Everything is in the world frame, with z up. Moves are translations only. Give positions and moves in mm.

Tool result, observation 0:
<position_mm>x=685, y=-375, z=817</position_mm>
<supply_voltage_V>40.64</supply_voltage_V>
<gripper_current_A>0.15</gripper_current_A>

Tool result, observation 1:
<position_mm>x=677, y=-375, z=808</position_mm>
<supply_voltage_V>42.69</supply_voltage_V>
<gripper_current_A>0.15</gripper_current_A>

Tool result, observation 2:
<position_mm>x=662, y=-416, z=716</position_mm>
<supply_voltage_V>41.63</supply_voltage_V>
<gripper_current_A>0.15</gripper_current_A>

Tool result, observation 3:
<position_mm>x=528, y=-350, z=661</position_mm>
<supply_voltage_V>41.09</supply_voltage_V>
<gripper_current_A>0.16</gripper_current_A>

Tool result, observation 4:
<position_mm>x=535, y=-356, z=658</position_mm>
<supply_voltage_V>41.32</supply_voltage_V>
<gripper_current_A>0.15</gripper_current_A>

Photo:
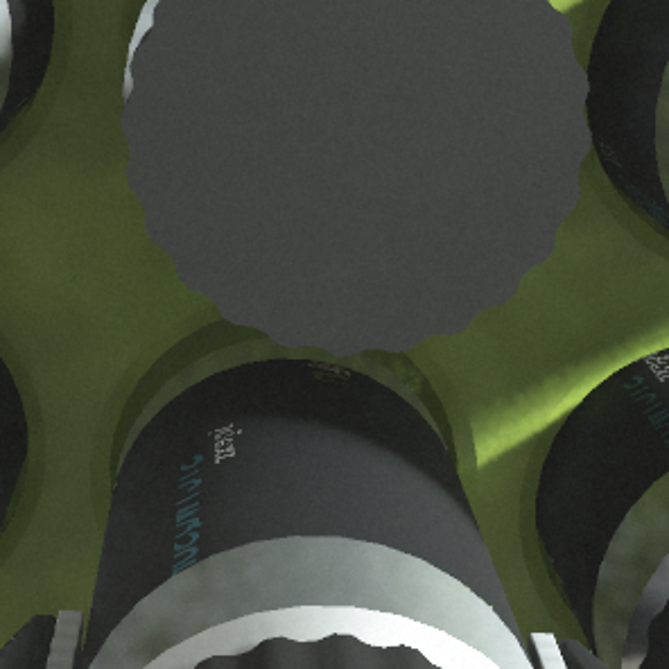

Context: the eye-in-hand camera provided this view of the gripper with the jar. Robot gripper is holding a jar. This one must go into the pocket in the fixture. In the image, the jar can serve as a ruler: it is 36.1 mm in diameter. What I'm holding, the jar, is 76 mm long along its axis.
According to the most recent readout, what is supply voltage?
41.32 V

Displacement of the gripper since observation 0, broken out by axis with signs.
x=-150, y=19, z=-159

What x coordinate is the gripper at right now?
535
